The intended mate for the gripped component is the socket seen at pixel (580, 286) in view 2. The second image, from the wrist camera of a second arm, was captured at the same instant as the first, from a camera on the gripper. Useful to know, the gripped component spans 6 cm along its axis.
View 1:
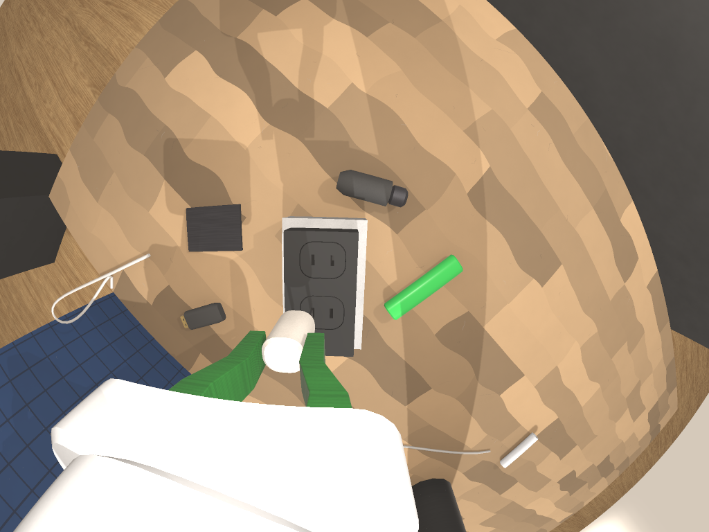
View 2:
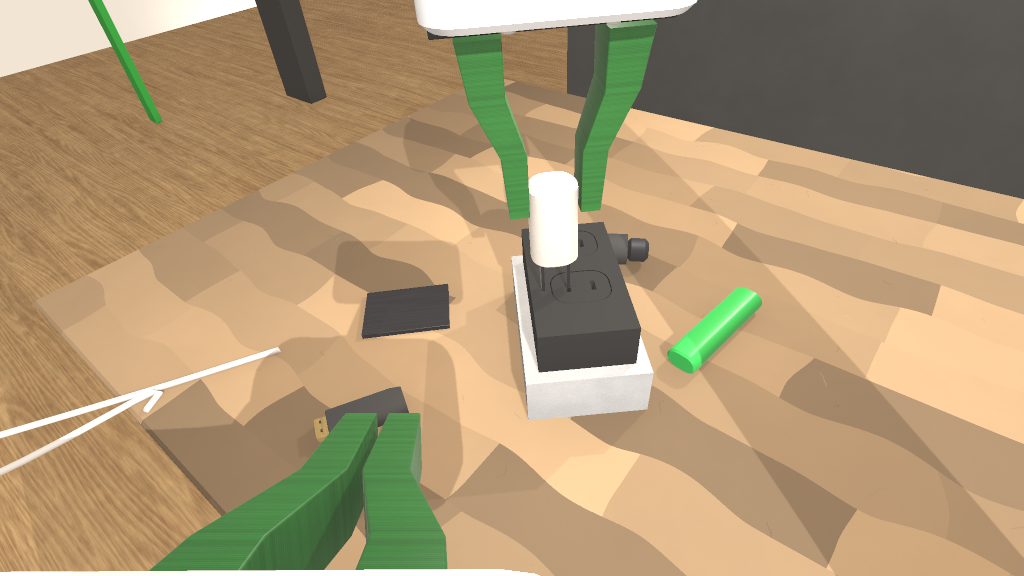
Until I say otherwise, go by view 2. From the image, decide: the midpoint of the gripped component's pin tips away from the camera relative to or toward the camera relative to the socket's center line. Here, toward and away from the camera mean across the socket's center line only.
Toward
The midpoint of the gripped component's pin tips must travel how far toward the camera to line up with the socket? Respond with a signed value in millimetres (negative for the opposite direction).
-2.4
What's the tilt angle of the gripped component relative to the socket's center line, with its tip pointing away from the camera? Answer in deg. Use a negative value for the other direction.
0
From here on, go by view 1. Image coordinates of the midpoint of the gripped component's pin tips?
[302, 313]
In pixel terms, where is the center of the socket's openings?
[321, 313]
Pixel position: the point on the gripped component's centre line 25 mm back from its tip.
[295, 328]
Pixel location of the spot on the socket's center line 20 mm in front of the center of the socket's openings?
[319, 324]
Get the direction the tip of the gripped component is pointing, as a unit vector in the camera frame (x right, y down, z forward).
[0.00, -0.21, 0.98]
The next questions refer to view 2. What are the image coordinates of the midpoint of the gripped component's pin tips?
[555, 285]
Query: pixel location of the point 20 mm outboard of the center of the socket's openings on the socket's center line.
[581, 254]
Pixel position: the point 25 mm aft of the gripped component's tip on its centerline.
[553, 246]
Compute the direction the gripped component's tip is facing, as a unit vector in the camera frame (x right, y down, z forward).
[0.08, 0.75, 0.66]
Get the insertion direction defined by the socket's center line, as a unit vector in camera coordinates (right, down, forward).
[0.06, 0.75, 0.66]
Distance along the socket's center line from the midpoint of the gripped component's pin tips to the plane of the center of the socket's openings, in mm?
2.0 mm
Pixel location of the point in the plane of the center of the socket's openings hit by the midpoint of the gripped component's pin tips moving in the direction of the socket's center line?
[555, 288]
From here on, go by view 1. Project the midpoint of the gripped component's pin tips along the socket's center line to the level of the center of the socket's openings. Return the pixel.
[302, 312]
